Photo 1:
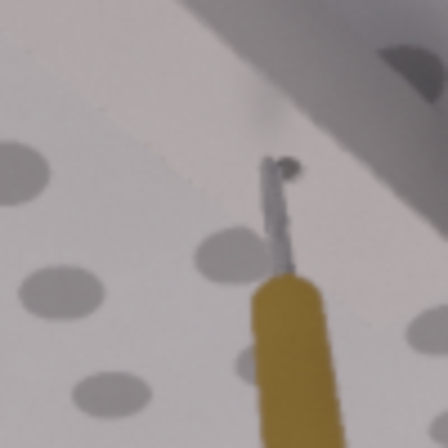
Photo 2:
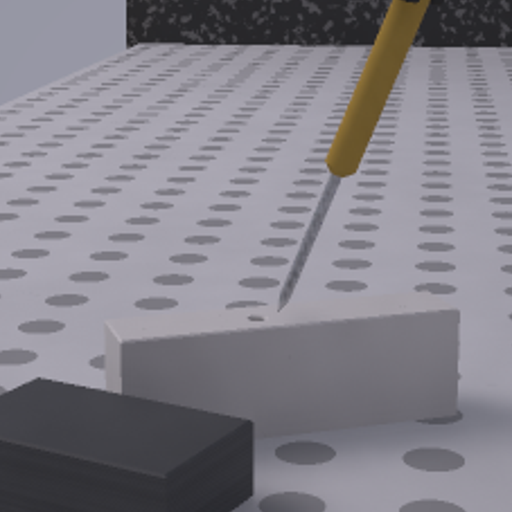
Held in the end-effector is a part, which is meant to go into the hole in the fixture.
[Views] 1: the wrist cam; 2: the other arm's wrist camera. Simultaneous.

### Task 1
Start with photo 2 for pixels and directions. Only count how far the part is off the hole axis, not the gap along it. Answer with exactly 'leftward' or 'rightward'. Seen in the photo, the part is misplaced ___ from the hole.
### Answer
rightward

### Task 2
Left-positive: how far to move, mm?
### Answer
5.1 mm

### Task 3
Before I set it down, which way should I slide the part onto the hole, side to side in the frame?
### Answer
Left

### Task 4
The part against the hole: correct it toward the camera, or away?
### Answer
toward the camera

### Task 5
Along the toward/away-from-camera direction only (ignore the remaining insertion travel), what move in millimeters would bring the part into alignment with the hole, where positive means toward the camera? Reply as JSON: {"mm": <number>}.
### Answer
{"mm": 0.9}

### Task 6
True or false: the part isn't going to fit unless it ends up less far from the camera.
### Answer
True

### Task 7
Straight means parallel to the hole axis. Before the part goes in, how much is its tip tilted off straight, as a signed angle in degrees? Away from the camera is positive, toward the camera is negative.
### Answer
+6°

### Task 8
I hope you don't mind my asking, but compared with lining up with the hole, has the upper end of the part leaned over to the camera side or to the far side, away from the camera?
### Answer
Camera side

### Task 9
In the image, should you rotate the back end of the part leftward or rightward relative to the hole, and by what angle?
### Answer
Leftward, 21°
